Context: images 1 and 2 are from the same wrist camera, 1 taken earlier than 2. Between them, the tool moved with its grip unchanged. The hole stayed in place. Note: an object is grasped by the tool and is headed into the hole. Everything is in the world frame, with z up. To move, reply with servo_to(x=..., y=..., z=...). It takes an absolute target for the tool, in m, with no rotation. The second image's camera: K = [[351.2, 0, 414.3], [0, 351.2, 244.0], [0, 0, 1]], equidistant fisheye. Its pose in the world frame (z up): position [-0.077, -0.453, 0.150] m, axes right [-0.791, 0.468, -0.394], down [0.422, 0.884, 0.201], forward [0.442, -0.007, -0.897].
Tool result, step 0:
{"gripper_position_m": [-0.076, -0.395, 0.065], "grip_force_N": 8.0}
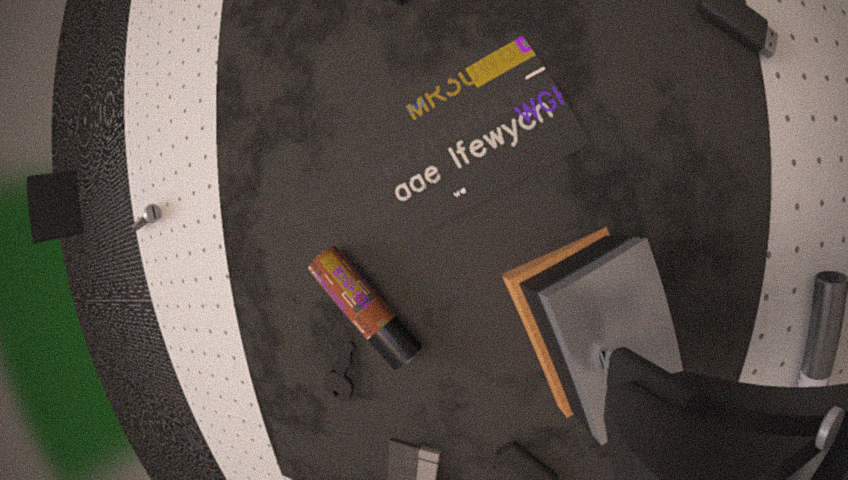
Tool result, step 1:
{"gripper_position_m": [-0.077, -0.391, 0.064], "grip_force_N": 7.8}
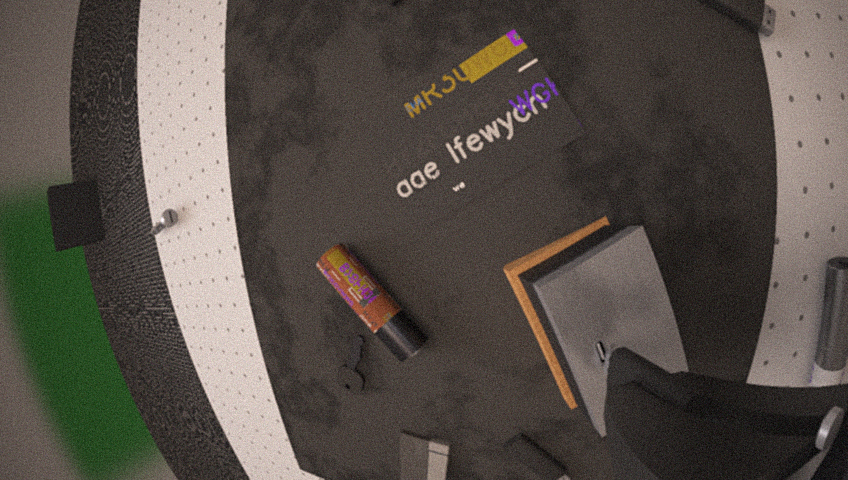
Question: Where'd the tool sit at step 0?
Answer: [-0.076, -0.395, 0.065]
